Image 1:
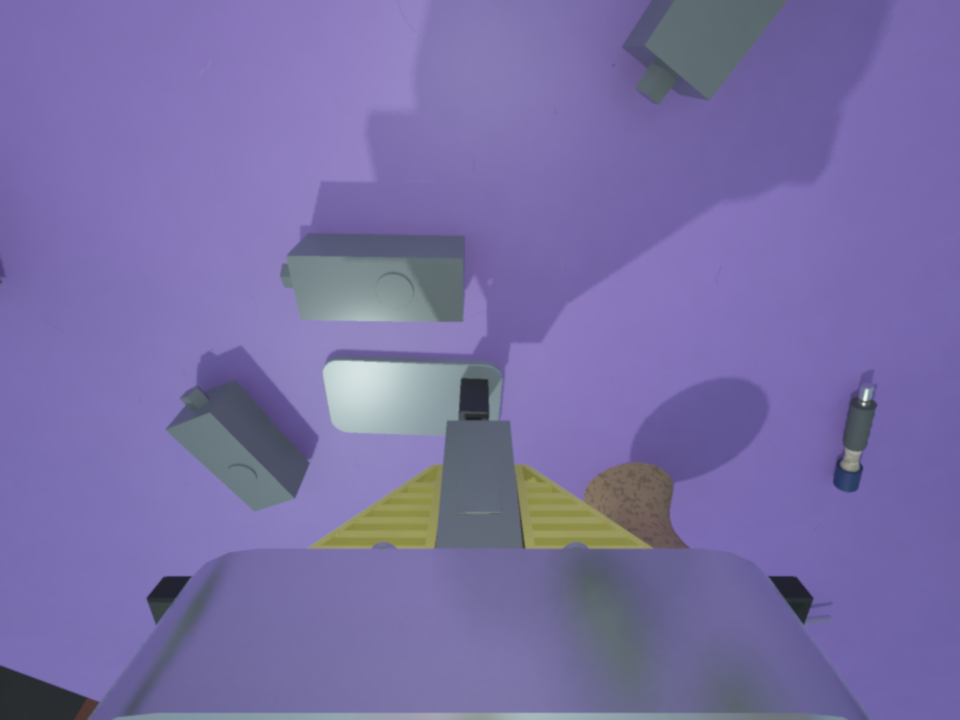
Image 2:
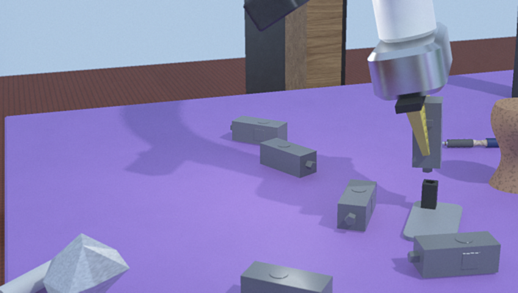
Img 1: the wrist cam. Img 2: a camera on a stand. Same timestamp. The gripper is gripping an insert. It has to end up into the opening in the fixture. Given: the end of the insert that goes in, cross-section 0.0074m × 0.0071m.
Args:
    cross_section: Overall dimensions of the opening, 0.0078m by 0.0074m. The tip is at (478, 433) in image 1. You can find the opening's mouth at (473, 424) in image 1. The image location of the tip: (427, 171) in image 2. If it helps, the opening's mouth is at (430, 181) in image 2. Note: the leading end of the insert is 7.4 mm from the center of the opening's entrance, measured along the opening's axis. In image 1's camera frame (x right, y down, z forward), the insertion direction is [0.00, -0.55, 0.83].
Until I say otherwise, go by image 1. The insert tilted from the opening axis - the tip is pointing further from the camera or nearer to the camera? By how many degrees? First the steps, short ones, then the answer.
If it were straight, the insert would be seen about 43° from end-on
It's seen about 40° from end-on
Its rear end leans 43 - 40 = 3° nearer to the camera, so its tip points further from the camera
=> further, 3°
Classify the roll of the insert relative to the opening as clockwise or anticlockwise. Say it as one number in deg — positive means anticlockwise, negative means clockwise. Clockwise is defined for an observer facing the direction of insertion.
3
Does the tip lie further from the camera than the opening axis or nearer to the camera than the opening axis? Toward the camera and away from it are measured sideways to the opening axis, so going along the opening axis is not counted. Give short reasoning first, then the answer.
Image 1: tip at (478, 433), opening at (473, 424)
Image 2: tip at (427, 171), opening at (430, 181)
Let g be the gap along the axis, d the offset away from image 1's camera, and s the offset to the right in image 1
s ≈ 1.7 mm
In image 1 it looks 2.7 mm out along the axis: 0.67 g + 0.75 d - 0.01 s = 2.7
In image 2 it looks 7.6 mm out along the axis: 0.93 g - 0.02 d + 0.36 s = 7.6
Solving: g = 7.4 mm, d = -3.0 mm
=> nearer
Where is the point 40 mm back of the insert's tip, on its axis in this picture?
(478, 536)
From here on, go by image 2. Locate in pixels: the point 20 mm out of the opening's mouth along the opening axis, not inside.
(431, 156)
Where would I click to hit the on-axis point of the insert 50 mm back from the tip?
(428, 106)
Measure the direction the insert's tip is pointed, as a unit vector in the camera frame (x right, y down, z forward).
[0.05, 0.95, 0.31]
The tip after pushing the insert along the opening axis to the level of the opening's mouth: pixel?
(426, 180)
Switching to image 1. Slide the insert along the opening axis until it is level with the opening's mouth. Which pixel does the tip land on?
(478, 418)
